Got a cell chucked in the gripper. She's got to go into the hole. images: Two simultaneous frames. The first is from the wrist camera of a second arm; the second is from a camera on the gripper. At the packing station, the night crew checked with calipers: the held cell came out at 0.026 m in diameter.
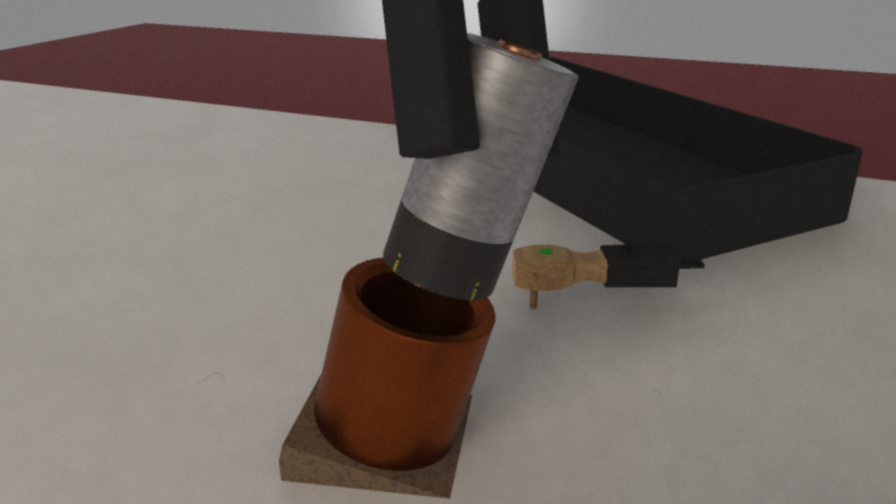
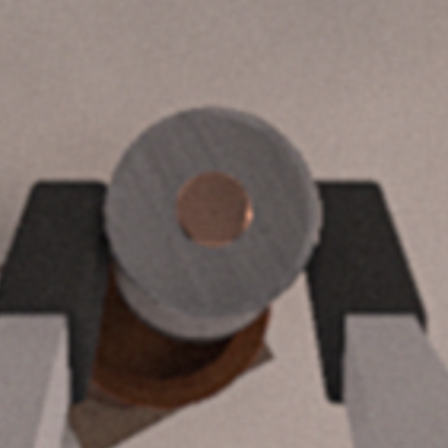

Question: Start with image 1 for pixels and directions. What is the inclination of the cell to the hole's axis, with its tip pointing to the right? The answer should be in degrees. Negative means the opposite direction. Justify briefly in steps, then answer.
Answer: Tip at (438, 271)
50 mm back along its center line: (518, 52)
If it were straight, that would be at (502, 51)
The difference has a component of 16.5 px to the right
At about 5.09 px/mm, that's 16.5 / 5.09 = 3.2 mm
Its rear end leans asin(3.2 / 50) = 4° that way, so its tip points to the left
So: -4

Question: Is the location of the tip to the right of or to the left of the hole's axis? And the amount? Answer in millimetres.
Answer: Right, 2.3 mm

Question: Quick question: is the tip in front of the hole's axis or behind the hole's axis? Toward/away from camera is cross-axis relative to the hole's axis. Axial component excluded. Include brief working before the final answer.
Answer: Tip at (438, 271), hole at (420, 296)
Gap along the axis ≈ 10.5 mm
Pushed straight in, it lands at (426, 310)
Its miss has a component of 11.5 px toward the viewer
Scale that way ≈ 2.2 px/mm
Offset = 11.5 / 2.2 = 5.2 mm
So: In front

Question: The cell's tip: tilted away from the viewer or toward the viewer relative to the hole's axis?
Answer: Toward
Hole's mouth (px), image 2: (165, 295)
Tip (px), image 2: (195, 260)
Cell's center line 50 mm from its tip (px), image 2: (213, 210)
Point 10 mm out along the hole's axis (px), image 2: (174, 289)
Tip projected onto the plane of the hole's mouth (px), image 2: (184, 267)
